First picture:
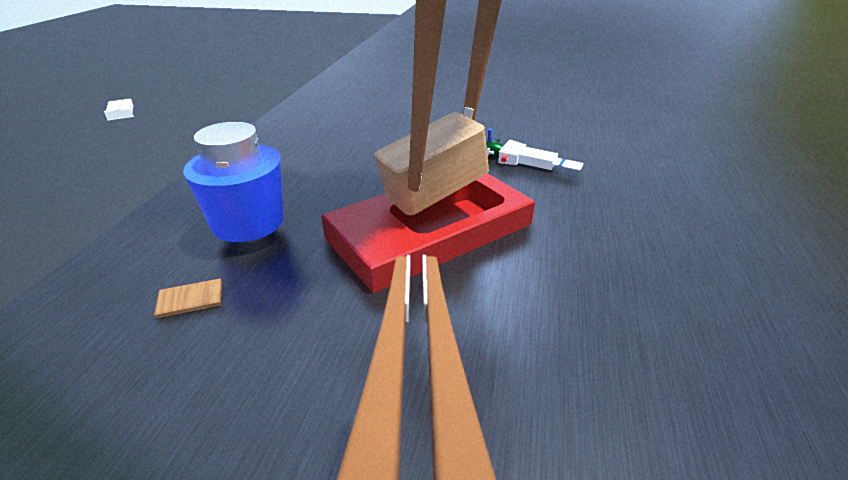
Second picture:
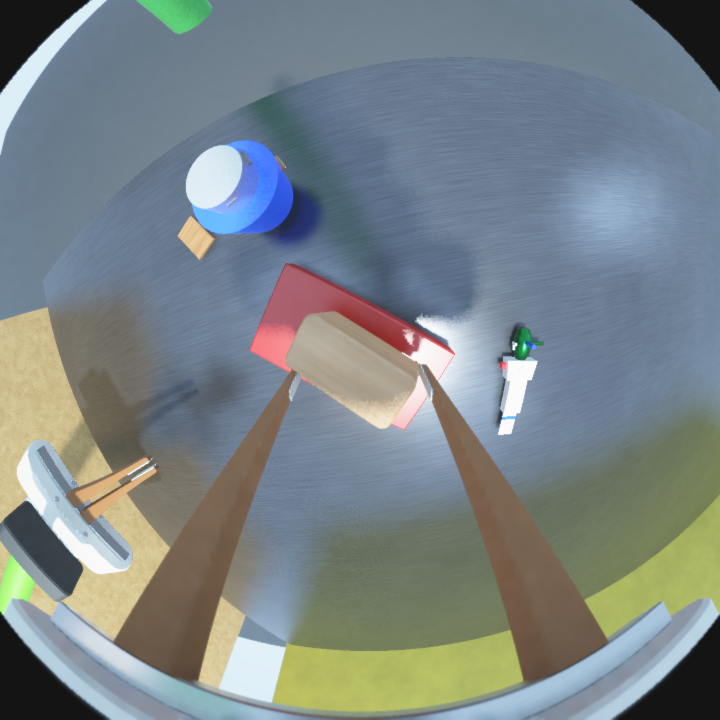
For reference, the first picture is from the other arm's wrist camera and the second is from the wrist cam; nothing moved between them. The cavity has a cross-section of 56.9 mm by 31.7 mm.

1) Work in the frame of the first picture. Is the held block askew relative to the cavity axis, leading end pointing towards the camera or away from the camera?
away
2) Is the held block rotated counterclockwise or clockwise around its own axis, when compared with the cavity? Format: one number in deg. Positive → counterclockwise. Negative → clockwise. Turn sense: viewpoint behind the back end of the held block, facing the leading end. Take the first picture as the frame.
-2
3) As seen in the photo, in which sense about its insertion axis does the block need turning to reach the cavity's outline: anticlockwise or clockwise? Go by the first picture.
anticlockwise
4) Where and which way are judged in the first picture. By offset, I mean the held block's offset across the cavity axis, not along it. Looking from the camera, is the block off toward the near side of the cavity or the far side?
Far side
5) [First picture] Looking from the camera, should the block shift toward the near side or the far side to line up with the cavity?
Near side
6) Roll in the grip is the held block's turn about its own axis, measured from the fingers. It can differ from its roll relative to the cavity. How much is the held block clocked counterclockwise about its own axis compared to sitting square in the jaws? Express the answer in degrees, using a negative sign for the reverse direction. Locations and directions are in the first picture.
-30
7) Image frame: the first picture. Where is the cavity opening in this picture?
(447, 204)
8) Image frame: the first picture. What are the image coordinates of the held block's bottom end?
(437, 184)
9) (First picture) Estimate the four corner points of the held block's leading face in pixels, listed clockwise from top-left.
(386, 196), (462, 155), (489, 172), (410, 216)
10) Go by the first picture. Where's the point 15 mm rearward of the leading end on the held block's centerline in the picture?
(433, 159)
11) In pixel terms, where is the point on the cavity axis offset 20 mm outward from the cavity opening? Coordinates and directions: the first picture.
(448, 168)
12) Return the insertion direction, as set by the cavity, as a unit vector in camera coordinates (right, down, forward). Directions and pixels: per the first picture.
[0.01, 0.81, 0.58]
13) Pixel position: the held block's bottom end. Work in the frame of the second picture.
(363, 358)
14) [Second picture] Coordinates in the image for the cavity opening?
(361, 365)
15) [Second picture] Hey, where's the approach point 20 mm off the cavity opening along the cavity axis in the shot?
(358, 380)
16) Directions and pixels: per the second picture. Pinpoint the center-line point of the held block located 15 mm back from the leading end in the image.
(354, 365)
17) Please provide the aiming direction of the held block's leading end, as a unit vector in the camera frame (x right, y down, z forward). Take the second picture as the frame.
[0.26, -0.18, 0.95]
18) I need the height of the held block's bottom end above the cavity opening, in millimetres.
9
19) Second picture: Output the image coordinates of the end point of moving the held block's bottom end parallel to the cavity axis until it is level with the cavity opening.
(364, 353)
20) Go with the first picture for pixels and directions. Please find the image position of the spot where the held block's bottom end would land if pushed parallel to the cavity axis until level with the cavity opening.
(437, 199)
